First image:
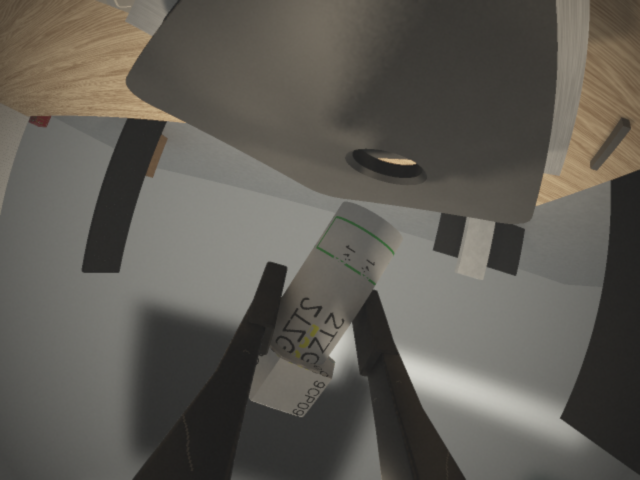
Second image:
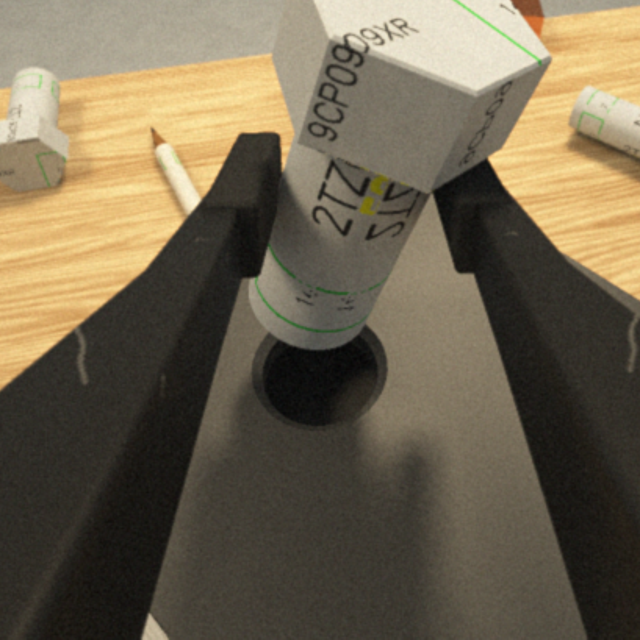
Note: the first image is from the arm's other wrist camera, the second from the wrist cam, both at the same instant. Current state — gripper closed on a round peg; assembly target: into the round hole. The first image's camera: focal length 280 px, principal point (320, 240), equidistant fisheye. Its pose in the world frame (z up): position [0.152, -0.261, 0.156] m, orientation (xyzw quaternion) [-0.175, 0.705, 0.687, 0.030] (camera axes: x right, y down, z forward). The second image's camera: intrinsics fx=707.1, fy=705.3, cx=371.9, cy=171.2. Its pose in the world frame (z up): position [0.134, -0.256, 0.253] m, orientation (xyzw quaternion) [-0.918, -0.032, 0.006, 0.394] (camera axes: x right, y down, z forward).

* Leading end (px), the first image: (372, 222)
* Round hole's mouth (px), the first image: (385, 168)
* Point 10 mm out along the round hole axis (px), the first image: (378, 196)
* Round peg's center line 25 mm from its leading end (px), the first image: (332, 285)
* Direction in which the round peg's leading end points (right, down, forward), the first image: [0.54, -0.84, 0.07]
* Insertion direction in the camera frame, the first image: [0.28, -0.96, 0.05]
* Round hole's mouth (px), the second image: (319, 366)
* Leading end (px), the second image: (309, 296)
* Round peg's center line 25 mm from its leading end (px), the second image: (344, 210)
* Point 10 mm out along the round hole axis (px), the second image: (318, 339)
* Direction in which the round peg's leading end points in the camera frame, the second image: [-0.29, 0.71, 0.64]
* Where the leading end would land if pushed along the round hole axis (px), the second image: (313, 346)
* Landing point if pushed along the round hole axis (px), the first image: (384, 173)
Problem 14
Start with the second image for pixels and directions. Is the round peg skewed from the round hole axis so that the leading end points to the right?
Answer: No
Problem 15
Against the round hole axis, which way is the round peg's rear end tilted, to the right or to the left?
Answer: Right
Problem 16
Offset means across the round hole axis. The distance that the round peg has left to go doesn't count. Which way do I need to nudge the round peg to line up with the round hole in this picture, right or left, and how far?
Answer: Right, 1.0 mm
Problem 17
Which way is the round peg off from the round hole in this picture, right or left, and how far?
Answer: Left, 1.0 mm
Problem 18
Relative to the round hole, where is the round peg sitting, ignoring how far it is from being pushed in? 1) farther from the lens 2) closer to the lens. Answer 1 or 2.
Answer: 1
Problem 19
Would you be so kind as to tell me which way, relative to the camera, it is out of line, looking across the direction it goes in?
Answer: Away from the camera
